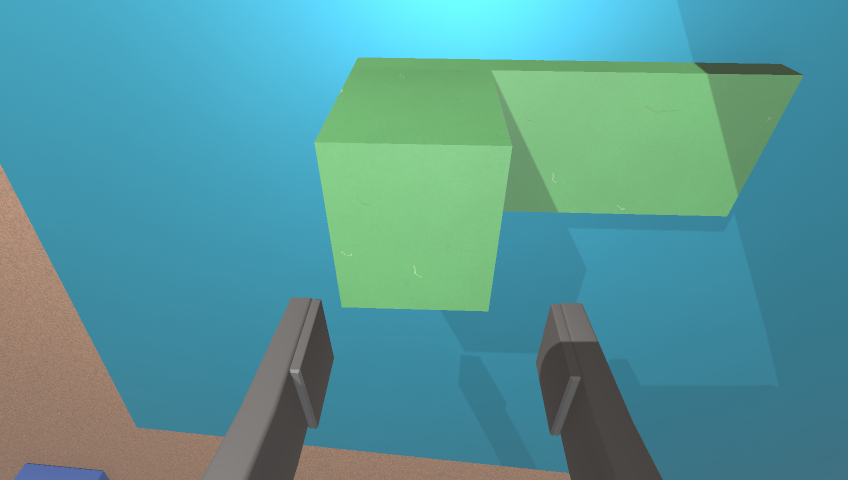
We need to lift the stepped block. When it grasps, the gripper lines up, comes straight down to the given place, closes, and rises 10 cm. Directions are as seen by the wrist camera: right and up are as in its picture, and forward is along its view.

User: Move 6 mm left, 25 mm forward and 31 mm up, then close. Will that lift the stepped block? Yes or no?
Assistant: Yes
